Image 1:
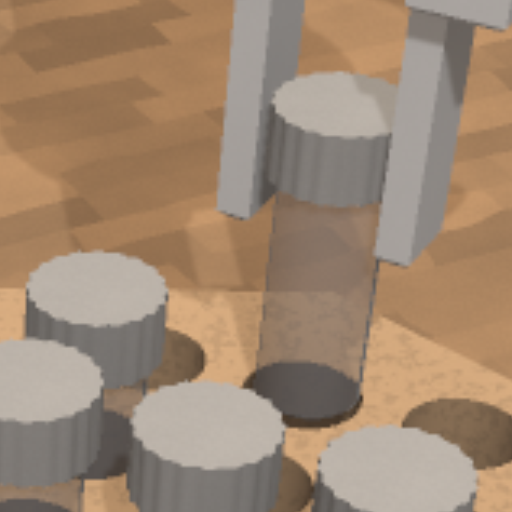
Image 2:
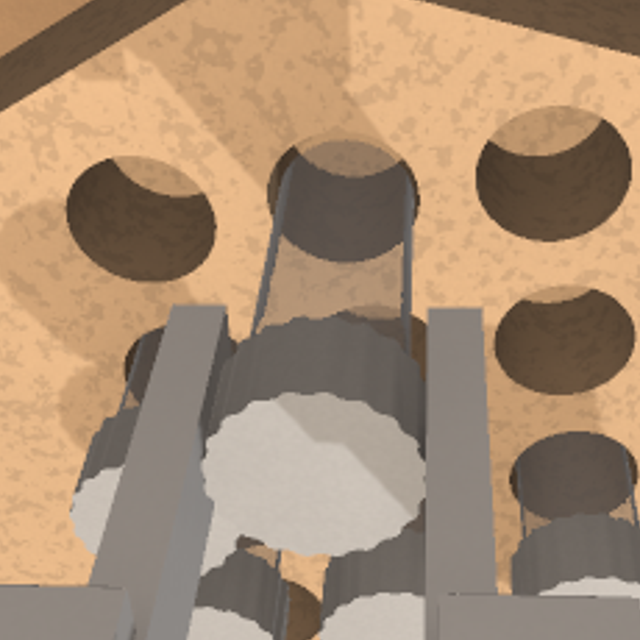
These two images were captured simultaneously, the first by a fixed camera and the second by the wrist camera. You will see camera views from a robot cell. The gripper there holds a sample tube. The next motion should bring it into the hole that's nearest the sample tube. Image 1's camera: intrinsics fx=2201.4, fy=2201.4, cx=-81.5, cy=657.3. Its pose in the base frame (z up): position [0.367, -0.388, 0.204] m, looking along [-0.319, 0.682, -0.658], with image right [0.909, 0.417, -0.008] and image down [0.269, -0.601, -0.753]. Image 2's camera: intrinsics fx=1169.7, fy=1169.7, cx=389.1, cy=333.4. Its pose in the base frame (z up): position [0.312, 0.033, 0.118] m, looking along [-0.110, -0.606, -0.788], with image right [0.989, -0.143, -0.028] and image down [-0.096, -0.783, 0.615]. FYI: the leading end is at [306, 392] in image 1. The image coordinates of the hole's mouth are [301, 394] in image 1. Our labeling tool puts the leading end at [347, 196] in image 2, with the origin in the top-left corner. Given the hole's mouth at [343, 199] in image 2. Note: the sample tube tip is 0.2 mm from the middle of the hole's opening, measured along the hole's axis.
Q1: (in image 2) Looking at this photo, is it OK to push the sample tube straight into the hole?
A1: Yes. It's lined up and straight, so push it straight in.
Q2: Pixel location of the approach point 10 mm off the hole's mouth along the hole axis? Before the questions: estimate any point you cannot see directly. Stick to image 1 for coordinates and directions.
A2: [307, 348]
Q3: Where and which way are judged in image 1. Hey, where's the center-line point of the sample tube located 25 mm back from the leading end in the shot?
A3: [322, 274]
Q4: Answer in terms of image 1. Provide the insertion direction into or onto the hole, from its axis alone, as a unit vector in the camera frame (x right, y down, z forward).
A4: [0.01, 0.75, 0.66]
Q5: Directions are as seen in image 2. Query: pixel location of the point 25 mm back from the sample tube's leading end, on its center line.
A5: [335, 297]
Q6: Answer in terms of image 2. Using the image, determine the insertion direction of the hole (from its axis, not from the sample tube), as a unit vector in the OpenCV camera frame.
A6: [0.03, -0.61, 0.79]
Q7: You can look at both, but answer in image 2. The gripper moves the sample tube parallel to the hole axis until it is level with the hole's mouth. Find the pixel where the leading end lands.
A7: [347, 195]
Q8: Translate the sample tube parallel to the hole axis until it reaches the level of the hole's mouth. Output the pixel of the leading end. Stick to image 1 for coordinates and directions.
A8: [306, 393]
